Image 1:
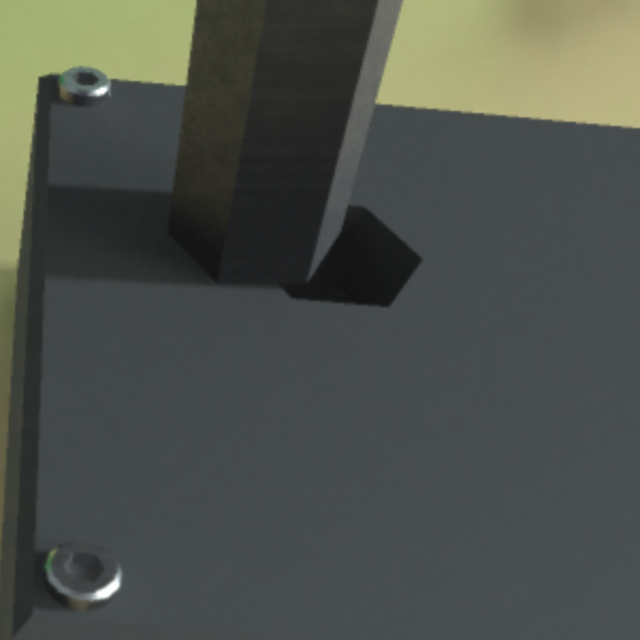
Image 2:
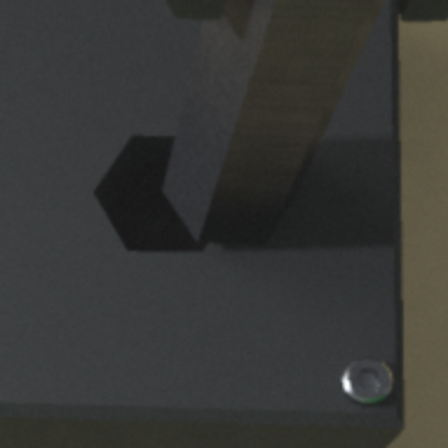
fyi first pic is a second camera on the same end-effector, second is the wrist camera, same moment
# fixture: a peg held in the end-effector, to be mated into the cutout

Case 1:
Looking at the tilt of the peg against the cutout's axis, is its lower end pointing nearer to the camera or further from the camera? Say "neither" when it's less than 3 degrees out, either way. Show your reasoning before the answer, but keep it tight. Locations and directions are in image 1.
If it were straight, the peg would be seen about 56° from end-on
It's seen about 51° from end-on
Its back end leans 56 - 51 = 5° nearer to the camera, so its lower end points further from the camera
=> further
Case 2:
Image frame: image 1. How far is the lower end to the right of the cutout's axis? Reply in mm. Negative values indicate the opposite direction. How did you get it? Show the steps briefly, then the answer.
Lower end at (253, 232), cutout at (329, 250)
Gap along the axis ≈ 1.2 mm
Pushed straight in, it lands at (251, 241)
Its miss has a component of 78.0 px to the left
Scale that way ≈ 9.29 px/mm
Offset = 78.0 / 9.29 = 8.4 mm
=> -8.4
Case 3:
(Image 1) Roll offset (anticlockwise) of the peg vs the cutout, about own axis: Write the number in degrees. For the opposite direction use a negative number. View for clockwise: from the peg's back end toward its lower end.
2
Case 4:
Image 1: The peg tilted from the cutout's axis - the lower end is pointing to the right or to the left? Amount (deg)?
4 degrees right
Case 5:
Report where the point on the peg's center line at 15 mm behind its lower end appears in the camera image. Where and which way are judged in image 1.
(277, 110)
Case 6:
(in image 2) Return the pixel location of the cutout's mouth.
(166, 193)
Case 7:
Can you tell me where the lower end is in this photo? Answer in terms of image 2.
(229, 192)
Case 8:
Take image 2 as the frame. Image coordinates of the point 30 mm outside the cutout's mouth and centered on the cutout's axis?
(183, 45)
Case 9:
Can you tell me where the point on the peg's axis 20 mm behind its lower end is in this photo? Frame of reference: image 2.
(265, 89)
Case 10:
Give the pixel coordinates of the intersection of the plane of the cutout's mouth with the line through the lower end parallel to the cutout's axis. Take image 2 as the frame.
(228, 196)
